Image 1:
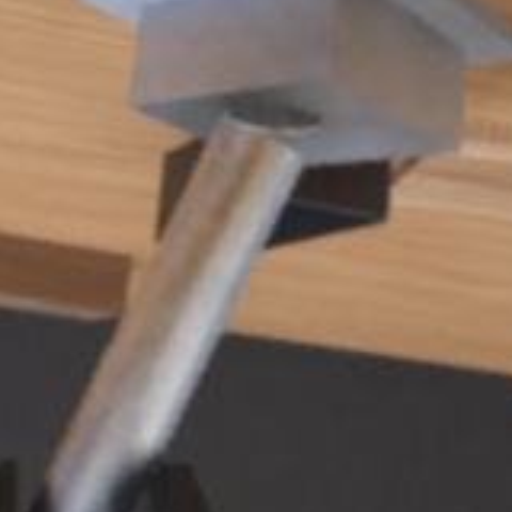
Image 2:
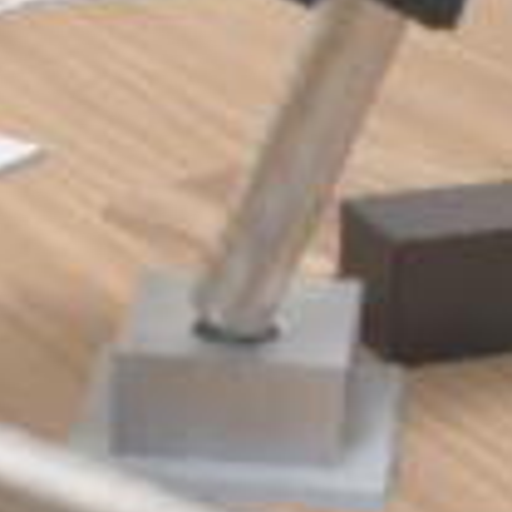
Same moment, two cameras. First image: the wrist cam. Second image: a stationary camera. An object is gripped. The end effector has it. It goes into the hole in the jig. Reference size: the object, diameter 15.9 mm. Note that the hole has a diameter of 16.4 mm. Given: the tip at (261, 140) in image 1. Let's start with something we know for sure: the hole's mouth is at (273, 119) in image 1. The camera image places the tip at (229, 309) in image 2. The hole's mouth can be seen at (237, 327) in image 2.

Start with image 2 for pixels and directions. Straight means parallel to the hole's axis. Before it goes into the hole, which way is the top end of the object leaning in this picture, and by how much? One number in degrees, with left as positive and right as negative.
-20°

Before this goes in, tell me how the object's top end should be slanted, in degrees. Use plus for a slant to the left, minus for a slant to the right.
+20°

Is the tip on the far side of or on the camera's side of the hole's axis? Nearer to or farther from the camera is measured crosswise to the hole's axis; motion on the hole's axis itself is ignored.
Camera's side

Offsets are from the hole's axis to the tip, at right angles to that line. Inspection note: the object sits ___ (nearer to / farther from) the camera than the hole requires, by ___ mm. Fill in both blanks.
Nearer to, 4 mm

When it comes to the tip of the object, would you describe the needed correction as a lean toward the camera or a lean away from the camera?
Toward

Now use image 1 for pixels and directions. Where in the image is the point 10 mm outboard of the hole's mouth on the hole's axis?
(268, 175)

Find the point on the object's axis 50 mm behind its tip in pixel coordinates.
(131, 407)

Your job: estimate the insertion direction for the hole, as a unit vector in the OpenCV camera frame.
[0.13, -0.96, 0.23]

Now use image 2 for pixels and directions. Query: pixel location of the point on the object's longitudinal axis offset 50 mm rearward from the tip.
(336, 71)

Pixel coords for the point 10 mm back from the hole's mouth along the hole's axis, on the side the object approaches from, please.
(239, 275)

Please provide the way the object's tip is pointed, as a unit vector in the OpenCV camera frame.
[-0.36, 0.82, 0.45]

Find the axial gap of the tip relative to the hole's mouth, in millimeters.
5 mm

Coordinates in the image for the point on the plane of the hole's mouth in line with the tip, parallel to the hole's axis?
(228, 336)

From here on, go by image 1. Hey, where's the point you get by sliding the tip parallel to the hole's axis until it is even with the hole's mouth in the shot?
(264, 111)

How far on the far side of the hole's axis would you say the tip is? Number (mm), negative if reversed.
-4

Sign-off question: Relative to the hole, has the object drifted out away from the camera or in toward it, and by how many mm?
In toward the camera, 4 mm
